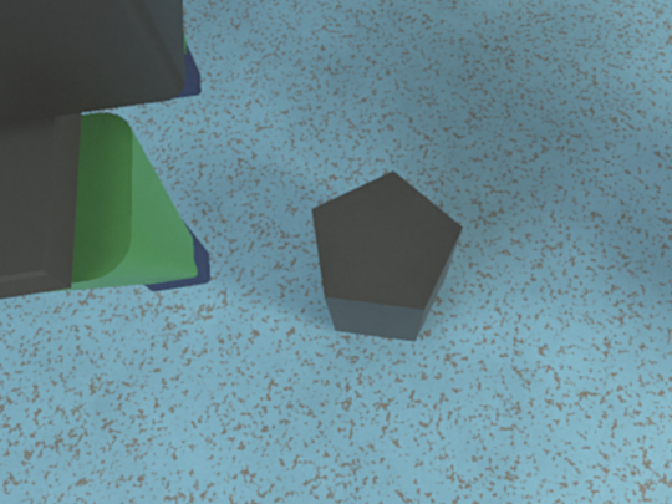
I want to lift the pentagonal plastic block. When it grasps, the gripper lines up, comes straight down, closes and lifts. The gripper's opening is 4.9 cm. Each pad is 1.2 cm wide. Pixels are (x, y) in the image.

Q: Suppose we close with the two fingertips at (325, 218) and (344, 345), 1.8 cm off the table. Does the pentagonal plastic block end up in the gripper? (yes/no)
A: yes
